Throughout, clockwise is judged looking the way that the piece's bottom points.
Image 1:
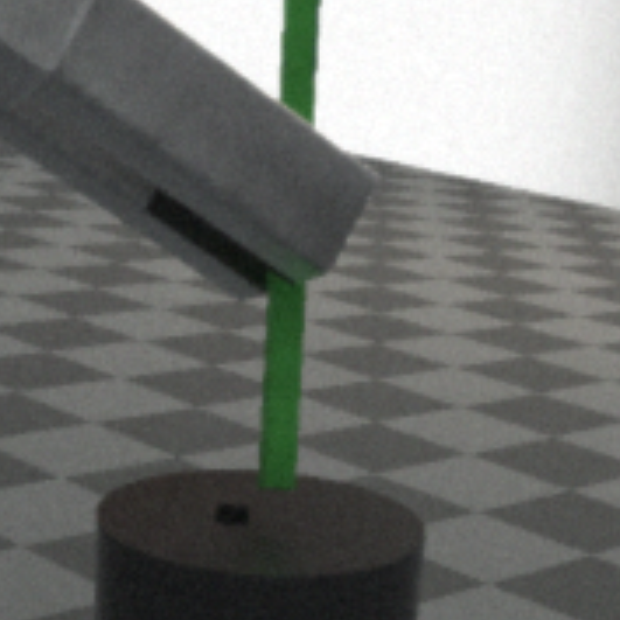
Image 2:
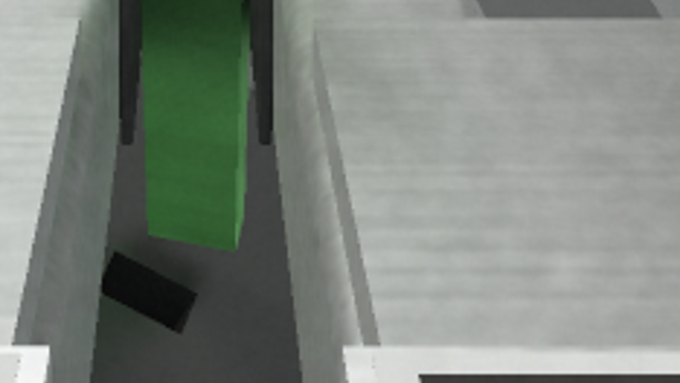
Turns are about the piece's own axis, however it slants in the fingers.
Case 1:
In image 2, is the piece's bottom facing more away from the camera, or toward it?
Away

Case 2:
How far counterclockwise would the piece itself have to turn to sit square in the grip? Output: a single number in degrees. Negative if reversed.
13
